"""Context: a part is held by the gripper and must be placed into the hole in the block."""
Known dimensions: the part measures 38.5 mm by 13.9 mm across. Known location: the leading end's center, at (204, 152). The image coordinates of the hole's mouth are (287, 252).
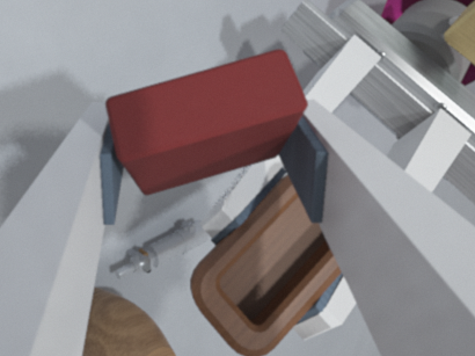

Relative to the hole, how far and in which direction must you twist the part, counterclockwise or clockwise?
Twist it 27° counterclockwise.
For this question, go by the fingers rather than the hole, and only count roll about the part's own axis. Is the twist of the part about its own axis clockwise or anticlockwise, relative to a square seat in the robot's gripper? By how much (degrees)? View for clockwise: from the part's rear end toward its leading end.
anticlockwise, 15 degrees
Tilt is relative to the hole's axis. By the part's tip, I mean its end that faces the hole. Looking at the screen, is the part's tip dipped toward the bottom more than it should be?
Yes
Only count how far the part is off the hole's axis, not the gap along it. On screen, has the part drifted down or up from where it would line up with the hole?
Up
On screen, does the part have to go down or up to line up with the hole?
Down
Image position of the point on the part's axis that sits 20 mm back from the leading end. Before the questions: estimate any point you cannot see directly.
(204, 132)
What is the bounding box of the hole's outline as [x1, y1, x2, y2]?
[216, 180, 356, 330]
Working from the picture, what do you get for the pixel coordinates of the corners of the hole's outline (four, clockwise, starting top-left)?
(314, 180), (356, 222), (258, 330), (216, 283)
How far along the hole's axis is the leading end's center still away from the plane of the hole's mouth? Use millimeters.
Hard to tell from nearly end-on: probably 0 to 14 mm. A side view would help.
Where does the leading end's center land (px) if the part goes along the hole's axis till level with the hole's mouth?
(201, 159)
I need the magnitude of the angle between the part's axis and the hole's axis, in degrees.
6 degrees
